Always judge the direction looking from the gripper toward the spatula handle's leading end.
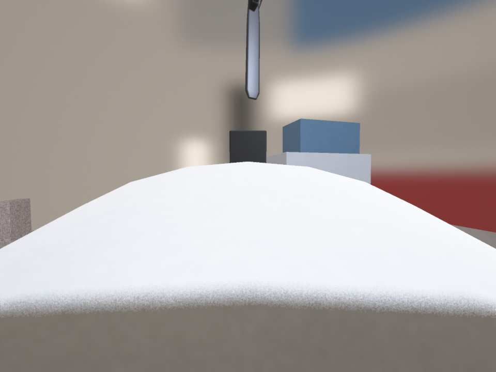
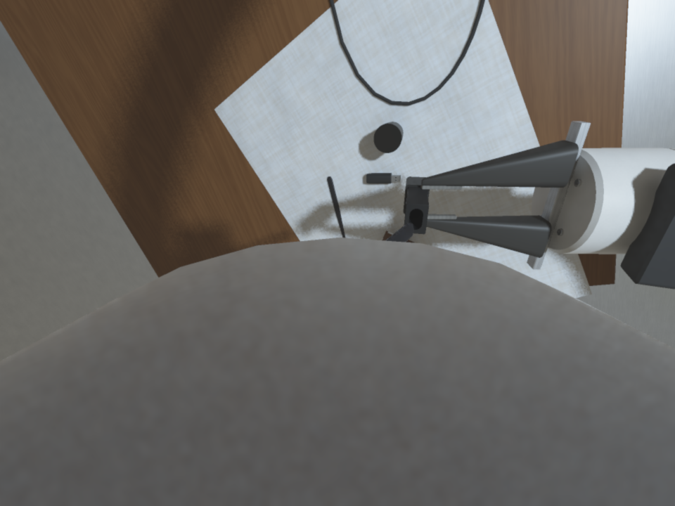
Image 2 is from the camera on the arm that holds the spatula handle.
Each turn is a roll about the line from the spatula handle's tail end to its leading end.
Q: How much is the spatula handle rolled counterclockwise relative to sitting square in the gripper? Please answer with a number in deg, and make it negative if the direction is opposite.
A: 18
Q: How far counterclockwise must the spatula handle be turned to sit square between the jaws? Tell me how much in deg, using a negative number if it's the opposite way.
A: -18
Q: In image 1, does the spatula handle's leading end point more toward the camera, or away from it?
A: Toward
